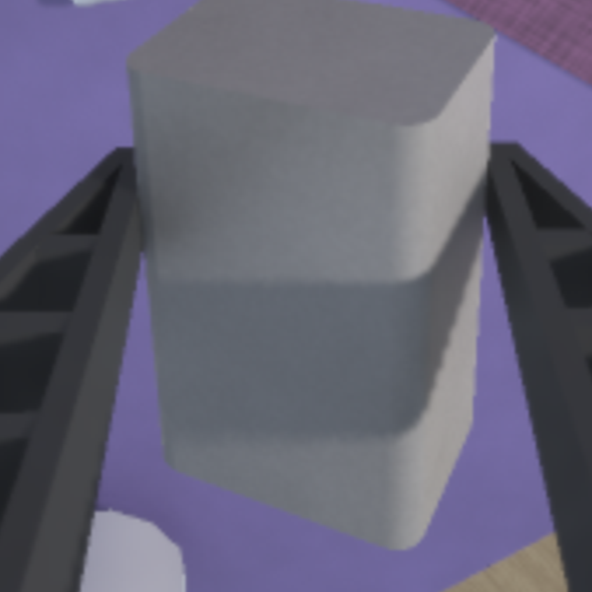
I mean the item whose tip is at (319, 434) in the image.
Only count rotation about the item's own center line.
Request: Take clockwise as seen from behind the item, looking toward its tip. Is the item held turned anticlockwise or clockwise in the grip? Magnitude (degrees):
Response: clockwise, 24.5°
